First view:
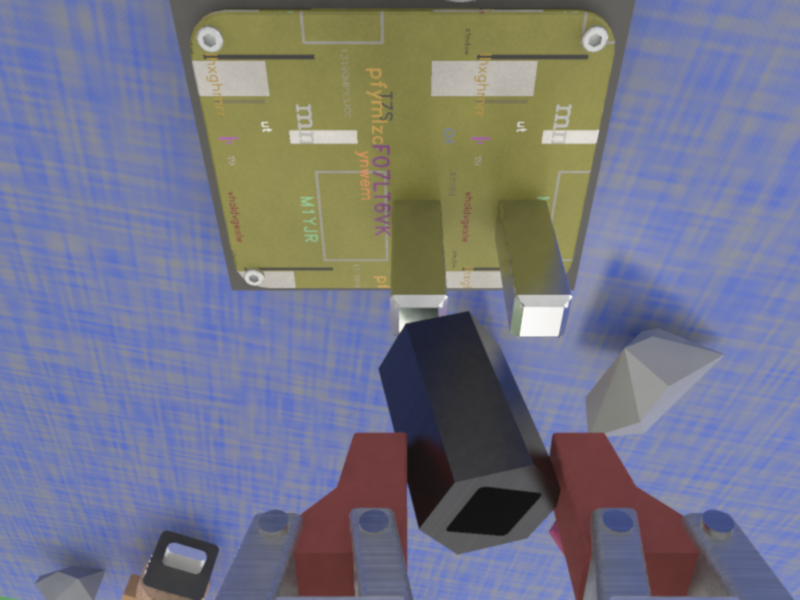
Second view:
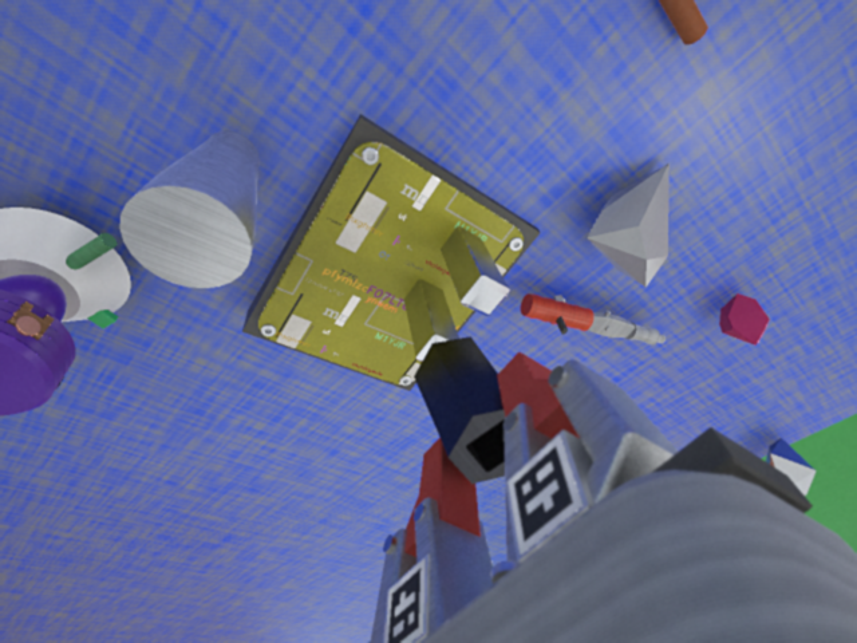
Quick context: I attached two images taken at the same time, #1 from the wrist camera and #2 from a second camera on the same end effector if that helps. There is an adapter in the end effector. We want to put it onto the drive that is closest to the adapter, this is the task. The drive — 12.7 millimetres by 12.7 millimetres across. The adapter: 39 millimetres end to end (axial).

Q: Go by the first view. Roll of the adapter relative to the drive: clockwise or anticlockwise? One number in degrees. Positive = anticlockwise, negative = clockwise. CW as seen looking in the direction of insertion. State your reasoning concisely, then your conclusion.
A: Across its leading end, its midline runs from [391, 345] to [483, 364]
Matched to the drive, that would run from [385, 363] to [490, 347]
So it's rolled about 26° clockwise
Answer: -26
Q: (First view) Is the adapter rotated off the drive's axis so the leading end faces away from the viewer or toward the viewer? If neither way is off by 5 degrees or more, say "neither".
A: neither
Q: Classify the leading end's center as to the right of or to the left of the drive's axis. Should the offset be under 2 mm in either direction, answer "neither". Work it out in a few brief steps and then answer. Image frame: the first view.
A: Leading end at [438, 355], drive at [418, 322]
Gap along the axis ≈ 10.9 mm
Pushed straight on, it lands at [437, 320]
Its miss has a component of 18.5 px to the right
Scale that way ≈ 4.47 px/mm
Offset = 18.5 / 4.47 = 4.1 mm
Answer: right
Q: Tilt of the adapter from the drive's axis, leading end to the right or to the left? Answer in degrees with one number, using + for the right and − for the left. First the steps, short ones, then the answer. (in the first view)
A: Leading end at [438, 355]
30 mm back along its center line: [479, 471]
If it were straight, that would be at [444, 475]
The difference has a component of 34.6 px to the right
At about 5.54 px/mm, that's 34.6 / 5.54 = 6.2 mm
Its back end leans asin(6.2 / 30) = 12° that way, so its leading end points to the left
Answer: -12
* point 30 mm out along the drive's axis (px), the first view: [420, 429]
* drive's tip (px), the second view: [440, 356]
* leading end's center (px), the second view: [451, 369]
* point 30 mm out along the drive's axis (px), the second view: [458, 421]
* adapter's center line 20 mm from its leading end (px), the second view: [472, 404]
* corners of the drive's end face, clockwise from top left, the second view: [436, 341], [460, 351], [443, 370], [420, 361]
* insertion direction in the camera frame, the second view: [-0.18, -0.59, 0.79]
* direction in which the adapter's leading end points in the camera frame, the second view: [-0.28, -0.42, 0.87]
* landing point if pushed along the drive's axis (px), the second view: [445, 348]
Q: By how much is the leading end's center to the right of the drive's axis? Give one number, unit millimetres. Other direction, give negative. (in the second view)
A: +2.6
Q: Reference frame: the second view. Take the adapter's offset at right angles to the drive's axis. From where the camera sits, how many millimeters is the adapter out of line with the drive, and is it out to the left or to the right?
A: 2.6 mm, to the right
